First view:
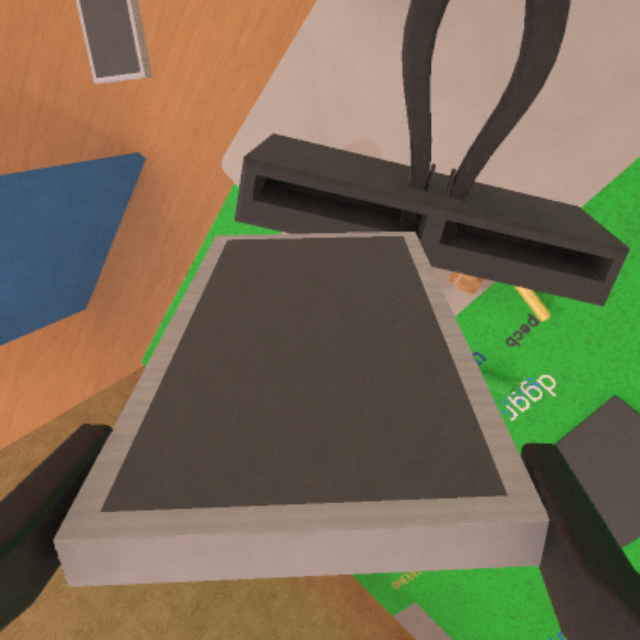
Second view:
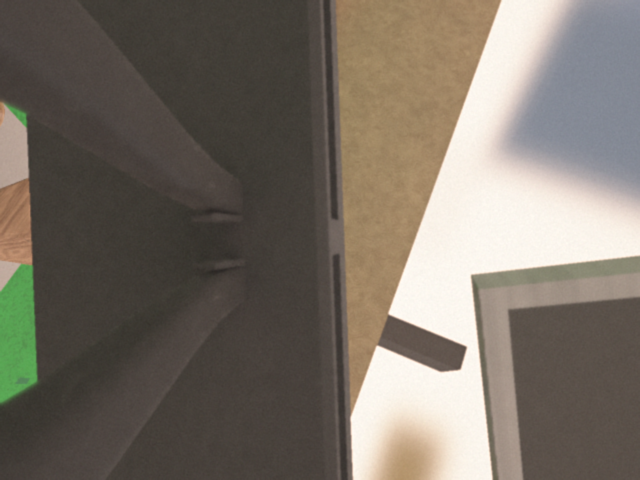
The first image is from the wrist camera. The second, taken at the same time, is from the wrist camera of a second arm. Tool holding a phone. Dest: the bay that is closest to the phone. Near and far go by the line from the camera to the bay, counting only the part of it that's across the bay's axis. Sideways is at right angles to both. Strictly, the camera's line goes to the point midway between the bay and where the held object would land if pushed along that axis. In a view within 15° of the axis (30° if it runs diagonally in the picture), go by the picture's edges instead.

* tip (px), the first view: x=316, y=245
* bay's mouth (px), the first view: x=339, y=207
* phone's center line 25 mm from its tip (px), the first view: x=315, y=272
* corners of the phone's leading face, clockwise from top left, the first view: x=216, y=235, x=414, y=231, x=413, y=255, x=219, y=260
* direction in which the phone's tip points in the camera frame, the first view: [-0.05, -0.41, 0.91]
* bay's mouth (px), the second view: x=342, y=414
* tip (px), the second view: x=489, y=430
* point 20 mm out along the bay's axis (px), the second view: x=435, y=419
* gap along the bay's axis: 31.9 mm
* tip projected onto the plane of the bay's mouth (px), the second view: x=346, y=423
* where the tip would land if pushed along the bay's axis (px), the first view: x=324, y=220

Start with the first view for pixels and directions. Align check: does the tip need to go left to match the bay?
no

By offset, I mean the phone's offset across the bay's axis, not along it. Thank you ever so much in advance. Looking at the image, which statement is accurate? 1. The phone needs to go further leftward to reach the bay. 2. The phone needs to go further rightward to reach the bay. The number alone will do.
2

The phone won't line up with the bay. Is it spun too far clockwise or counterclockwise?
It's spun 13° too far counterclockwise.

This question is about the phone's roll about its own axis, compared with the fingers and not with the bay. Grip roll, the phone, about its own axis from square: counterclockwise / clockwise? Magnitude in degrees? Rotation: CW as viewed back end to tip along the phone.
1° counterclockwise

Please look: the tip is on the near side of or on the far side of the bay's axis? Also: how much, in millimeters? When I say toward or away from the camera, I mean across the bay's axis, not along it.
6.9 mm to the far side

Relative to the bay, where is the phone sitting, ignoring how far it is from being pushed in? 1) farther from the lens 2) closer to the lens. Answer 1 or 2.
1

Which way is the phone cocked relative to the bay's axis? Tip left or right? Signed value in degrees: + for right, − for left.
-6

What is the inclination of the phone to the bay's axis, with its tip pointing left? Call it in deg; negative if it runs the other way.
6
